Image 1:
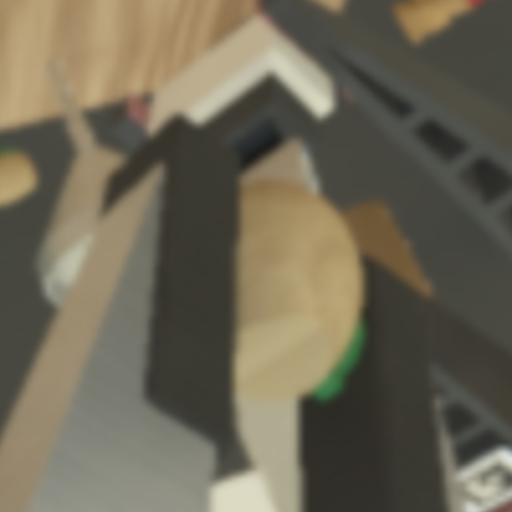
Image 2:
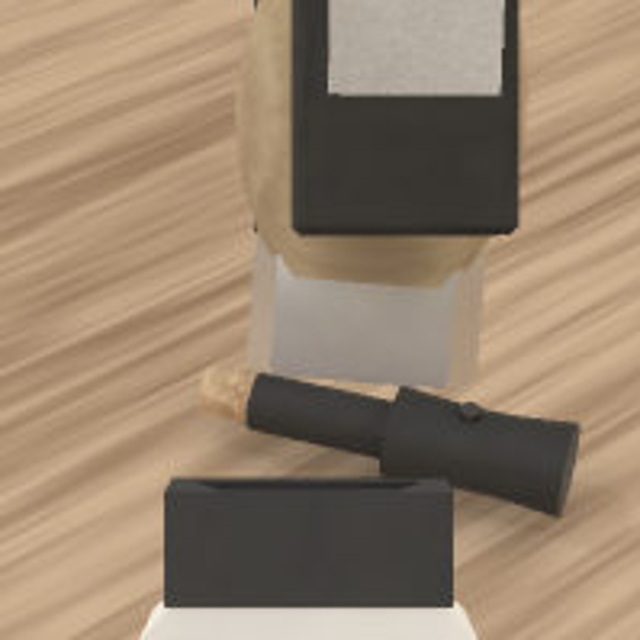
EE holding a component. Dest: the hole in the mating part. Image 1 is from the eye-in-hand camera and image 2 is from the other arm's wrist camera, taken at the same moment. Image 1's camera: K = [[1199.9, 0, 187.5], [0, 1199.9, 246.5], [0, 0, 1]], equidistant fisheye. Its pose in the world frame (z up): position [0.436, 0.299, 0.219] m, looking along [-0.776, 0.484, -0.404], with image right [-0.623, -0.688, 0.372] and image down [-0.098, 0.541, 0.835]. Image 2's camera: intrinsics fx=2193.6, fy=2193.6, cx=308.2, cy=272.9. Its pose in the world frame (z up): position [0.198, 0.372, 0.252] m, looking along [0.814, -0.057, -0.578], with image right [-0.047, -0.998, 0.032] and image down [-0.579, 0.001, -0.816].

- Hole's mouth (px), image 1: (238, 167)
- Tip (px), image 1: (260, 188)
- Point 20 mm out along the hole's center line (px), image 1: (235, 268)
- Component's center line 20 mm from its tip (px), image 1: (270, 288)
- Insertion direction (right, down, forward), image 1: [0.05, -0.63, 0.77]
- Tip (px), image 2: (359, 380)
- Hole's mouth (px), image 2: (308, 485)
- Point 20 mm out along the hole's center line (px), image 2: (308, 199)
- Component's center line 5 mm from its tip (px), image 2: (365, 309)
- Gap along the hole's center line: 7 mm
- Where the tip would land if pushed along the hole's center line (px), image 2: (359, 485)
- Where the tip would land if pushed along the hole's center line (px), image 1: (260, 153)

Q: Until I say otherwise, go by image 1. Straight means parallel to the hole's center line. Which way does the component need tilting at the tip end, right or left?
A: Right

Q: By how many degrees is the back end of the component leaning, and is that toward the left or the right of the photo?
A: 2.9°, toward the right.

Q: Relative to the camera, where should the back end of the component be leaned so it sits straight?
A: Away from the camera

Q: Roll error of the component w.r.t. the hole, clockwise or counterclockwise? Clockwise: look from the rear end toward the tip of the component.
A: Clockwise

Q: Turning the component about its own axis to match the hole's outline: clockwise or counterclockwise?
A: Counterclockwise

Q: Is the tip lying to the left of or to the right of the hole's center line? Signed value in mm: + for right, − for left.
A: 3

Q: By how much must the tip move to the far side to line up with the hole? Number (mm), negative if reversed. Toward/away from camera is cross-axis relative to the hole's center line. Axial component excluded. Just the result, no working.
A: 2

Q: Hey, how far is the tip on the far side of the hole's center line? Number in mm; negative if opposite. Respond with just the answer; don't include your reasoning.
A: -2

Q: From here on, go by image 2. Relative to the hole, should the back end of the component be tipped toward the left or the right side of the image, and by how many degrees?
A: Toward the left side, 4.6 degrees

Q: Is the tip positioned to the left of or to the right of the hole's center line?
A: Right
